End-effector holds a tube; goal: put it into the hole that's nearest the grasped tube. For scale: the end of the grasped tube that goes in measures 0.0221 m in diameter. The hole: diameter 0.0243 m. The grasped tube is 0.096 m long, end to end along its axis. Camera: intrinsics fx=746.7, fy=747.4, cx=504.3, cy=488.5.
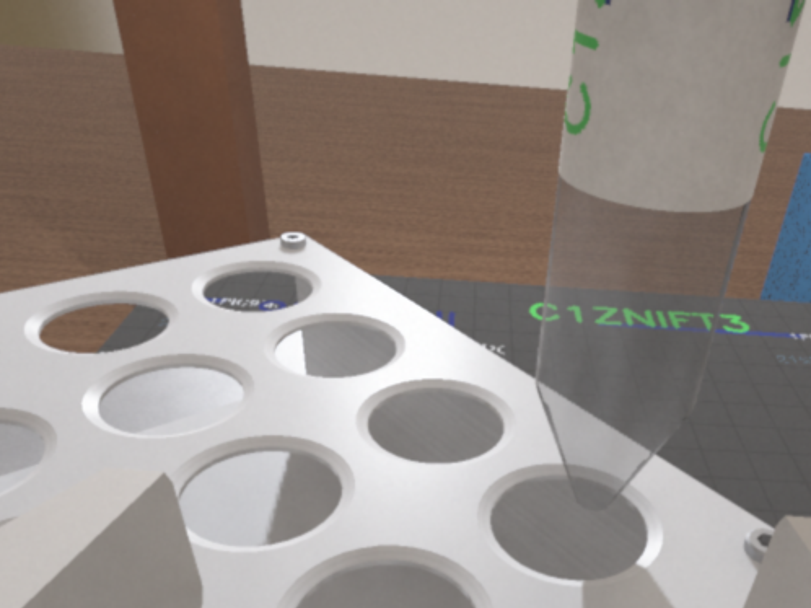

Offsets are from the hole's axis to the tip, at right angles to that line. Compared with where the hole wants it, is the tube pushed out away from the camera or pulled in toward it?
Pushed out
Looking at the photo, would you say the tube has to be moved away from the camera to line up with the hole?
No
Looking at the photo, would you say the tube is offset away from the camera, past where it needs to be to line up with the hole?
Yes
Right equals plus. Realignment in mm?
-3 mm
